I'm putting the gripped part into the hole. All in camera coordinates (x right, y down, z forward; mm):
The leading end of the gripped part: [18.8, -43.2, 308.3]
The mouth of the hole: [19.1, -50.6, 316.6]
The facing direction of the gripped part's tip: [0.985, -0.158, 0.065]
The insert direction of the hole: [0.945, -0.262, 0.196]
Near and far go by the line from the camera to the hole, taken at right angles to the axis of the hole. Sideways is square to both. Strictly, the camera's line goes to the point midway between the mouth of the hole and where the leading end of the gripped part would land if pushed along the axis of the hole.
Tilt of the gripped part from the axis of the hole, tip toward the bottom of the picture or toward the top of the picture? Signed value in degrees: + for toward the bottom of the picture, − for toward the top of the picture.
5
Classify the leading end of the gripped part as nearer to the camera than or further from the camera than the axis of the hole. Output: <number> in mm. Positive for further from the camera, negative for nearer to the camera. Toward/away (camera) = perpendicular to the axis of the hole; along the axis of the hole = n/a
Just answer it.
-8.6
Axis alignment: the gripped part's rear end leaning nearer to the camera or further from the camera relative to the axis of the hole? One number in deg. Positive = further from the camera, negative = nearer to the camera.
8
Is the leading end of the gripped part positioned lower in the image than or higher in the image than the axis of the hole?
lower
